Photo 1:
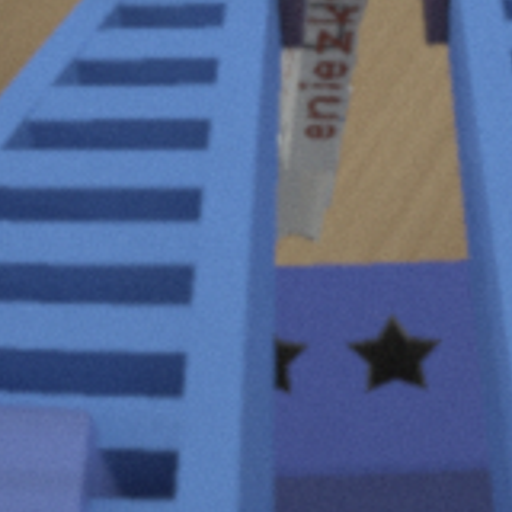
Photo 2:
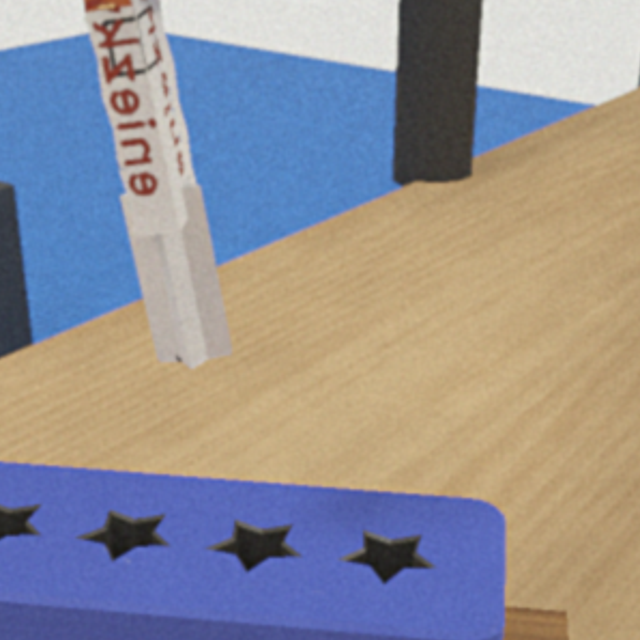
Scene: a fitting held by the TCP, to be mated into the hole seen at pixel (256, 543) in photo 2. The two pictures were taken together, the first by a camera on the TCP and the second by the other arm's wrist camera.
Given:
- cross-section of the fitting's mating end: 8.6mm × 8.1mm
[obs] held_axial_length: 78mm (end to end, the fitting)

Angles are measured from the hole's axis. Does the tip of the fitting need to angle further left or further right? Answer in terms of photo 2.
Further left

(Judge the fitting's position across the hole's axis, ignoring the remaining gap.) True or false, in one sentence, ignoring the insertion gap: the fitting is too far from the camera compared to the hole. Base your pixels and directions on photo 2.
False, it is not too far from the camera.

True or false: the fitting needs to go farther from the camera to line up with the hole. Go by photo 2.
True

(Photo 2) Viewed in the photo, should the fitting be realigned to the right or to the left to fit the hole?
Right

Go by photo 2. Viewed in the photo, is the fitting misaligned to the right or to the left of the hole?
Left

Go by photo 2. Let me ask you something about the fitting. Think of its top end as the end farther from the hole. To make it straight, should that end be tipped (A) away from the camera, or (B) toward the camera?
B

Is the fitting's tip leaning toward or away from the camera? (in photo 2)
It's leaning toward the camera.

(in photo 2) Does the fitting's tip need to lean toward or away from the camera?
It needs to lean away from the camera.
